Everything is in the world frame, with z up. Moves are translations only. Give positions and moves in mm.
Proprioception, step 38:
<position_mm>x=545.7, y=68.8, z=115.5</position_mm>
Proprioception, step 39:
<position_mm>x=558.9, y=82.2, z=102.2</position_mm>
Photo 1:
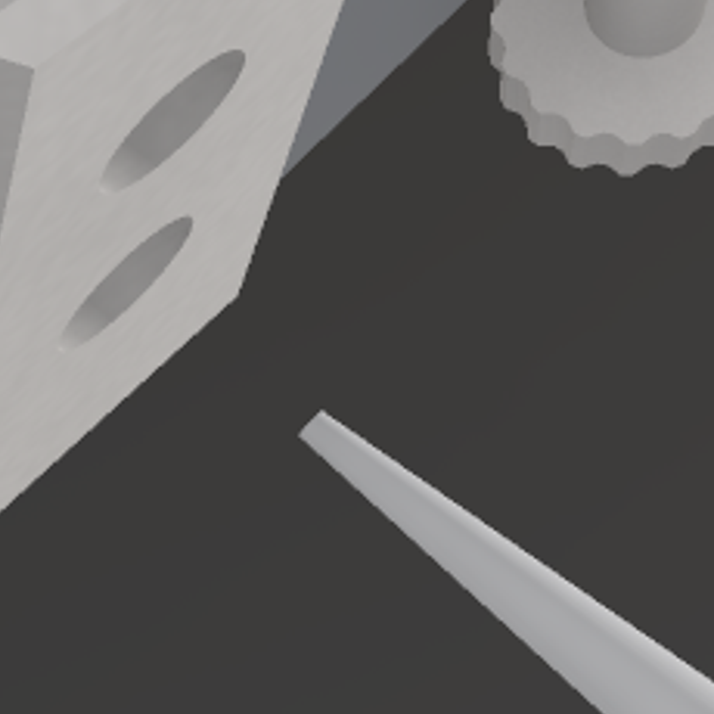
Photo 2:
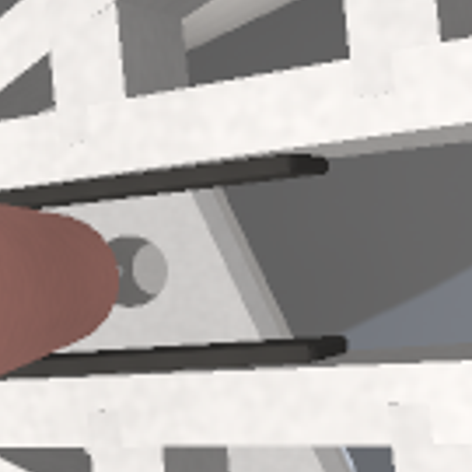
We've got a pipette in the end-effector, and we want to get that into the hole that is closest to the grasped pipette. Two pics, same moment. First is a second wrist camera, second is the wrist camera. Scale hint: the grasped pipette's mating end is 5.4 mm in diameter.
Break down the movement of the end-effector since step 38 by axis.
x=13.2, y=13.4, z=-13.3
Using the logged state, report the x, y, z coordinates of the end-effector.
x=558.9, y=82.2, z=102.2
